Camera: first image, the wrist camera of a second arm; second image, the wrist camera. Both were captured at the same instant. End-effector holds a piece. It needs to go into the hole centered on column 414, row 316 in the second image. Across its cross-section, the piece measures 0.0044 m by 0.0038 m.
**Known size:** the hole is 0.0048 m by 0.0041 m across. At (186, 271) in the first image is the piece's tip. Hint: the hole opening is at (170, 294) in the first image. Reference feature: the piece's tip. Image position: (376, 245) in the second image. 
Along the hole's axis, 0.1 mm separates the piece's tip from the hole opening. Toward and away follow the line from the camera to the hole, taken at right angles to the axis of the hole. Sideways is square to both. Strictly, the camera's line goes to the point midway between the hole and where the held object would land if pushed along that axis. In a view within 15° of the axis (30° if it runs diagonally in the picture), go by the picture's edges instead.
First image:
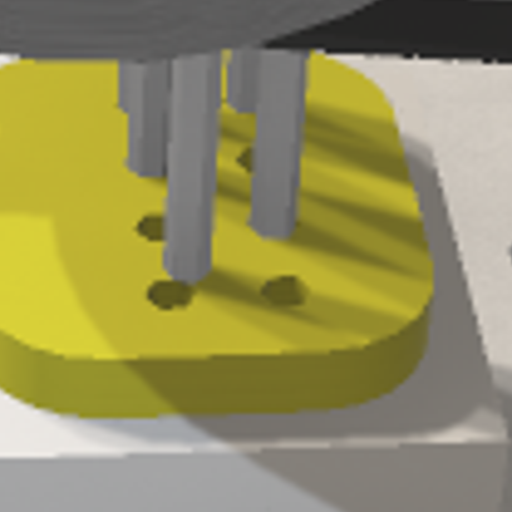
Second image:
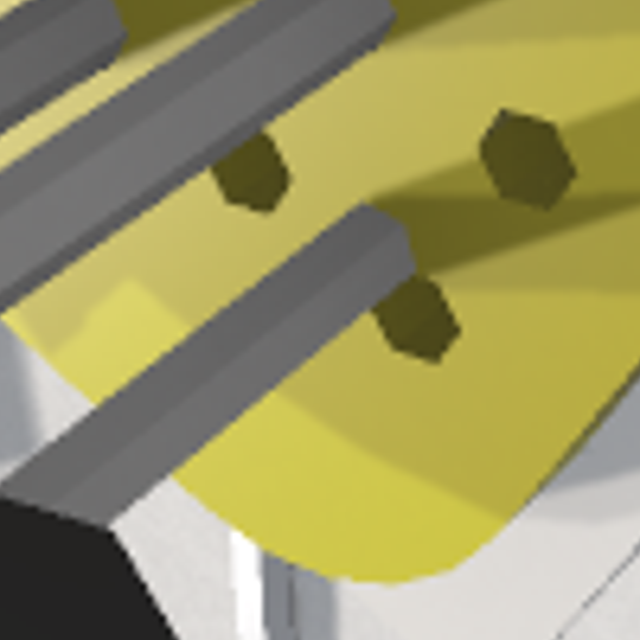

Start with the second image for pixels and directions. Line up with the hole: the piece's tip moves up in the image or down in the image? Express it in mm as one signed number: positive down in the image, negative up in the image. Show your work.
Leading end at (376, 245), hole at (414, 316)
Gap along the axis ≈ 0.1 mm
Pushed straight in, it lands at (378, 243)
Its miss has a component of 79.0 px up in the image
Scale that way ≈ 22.98 px/mm
Offset = 79.0 / 22.98 = 3.4 mm
So: 3.4

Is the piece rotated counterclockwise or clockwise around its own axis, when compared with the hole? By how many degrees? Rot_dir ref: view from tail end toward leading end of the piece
Clockwise, 13°

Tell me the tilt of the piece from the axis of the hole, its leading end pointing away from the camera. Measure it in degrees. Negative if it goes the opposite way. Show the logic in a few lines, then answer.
If it were straight, the piece would be seen about 42° from end-on
It's seen about 42° from end-on
Its tail end leans 42 - 42 = 0°
So: 0

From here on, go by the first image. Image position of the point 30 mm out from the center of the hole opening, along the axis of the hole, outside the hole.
(183, 19)

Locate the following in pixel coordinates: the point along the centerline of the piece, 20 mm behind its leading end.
(196, 92)

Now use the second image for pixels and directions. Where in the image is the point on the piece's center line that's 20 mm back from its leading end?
(104, 463)

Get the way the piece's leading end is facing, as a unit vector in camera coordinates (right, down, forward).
[0.55, -0.45, 0.70]

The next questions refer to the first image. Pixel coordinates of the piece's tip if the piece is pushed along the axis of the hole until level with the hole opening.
(186, 272)
